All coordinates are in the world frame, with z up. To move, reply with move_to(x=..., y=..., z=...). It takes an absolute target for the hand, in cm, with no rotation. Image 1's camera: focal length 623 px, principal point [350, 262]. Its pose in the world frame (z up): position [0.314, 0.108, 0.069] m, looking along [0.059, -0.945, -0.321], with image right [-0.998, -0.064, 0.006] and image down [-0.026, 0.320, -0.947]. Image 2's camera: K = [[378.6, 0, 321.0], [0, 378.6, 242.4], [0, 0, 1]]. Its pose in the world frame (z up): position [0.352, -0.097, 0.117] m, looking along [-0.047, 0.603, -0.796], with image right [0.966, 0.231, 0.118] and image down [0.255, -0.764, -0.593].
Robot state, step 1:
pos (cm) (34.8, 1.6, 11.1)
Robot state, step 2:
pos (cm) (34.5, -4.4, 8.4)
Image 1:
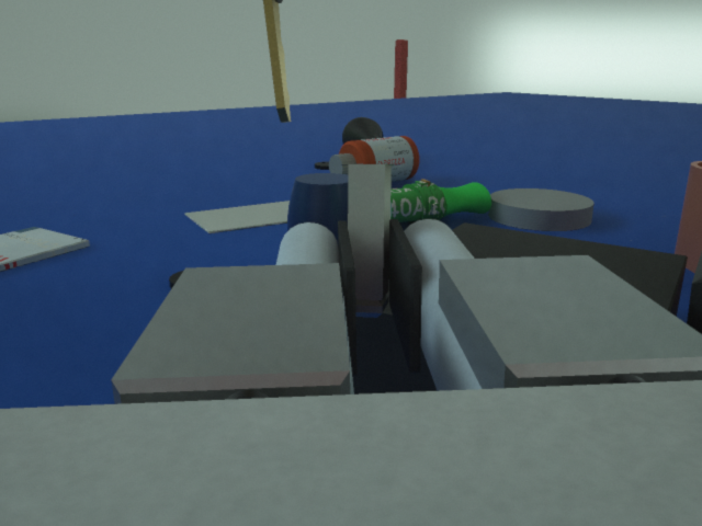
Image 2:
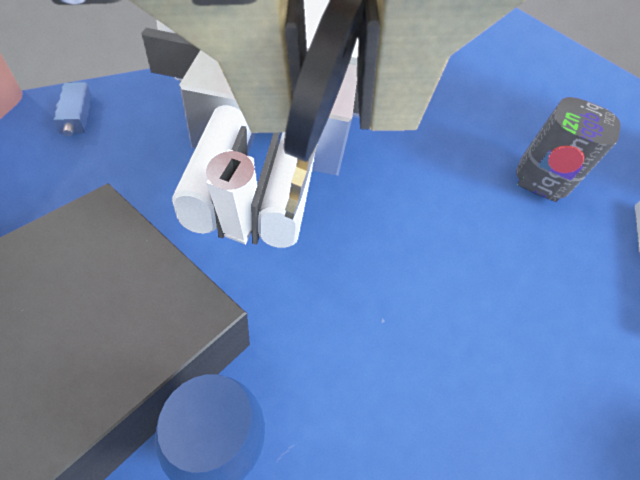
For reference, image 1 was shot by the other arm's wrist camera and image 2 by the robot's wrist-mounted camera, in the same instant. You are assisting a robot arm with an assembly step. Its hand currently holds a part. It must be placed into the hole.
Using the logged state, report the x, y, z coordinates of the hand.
(34.5, -4.4, 8.4)
